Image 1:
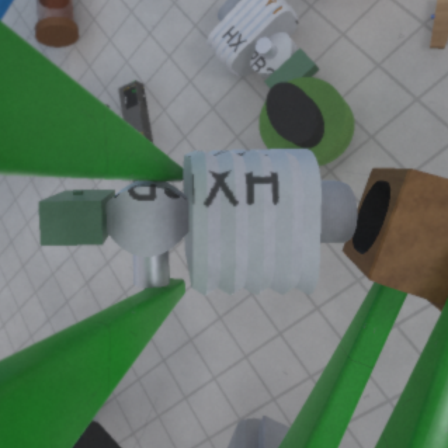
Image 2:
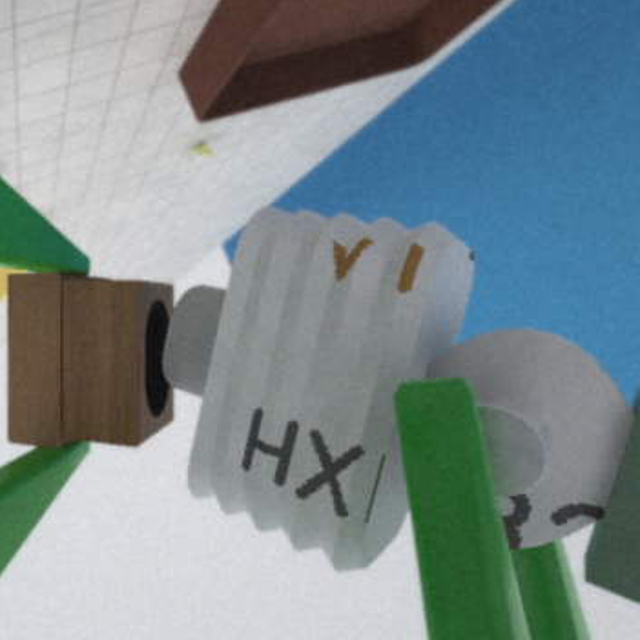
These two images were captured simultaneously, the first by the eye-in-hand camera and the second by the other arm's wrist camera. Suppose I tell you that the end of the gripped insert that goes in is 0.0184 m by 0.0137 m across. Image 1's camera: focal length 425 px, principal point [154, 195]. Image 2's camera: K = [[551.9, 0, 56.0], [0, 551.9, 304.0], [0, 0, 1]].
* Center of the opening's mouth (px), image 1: [370, 216]
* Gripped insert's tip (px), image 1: [340, 210]
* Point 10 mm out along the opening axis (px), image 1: [323, 202]
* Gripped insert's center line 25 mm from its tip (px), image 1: [231, 212]
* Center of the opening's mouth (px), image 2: [158, 357]
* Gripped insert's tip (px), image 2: [187, 336]
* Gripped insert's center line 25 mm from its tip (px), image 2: [339, 380]
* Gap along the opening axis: 5 mm
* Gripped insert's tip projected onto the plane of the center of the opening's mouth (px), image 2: [157, 335]
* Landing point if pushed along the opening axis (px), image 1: [364, 217]
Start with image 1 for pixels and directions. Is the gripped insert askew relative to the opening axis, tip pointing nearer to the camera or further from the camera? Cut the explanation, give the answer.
Further
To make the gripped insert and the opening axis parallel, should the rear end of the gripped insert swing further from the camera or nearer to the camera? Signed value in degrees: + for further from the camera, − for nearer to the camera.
12
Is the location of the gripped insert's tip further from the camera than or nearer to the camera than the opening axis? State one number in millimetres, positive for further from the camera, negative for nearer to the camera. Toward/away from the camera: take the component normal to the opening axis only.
4
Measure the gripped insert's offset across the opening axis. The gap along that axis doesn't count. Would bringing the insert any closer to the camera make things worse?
No
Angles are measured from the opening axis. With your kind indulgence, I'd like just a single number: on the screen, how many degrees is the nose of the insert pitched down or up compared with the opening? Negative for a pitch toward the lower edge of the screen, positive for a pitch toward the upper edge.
+18°
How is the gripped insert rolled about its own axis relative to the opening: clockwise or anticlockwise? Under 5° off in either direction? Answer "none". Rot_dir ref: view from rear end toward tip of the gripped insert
none
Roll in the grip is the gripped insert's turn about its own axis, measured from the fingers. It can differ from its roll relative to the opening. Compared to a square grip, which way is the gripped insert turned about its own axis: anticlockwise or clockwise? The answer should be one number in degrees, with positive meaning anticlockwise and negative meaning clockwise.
-6
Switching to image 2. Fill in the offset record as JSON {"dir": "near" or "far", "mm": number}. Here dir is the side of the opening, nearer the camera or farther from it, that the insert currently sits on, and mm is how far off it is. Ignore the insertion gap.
{"dir": "near", "mm": 1}
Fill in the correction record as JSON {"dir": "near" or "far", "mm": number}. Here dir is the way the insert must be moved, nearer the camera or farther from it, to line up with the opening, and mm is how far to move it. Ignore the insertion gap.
{"dir": "far", "mm": 1}
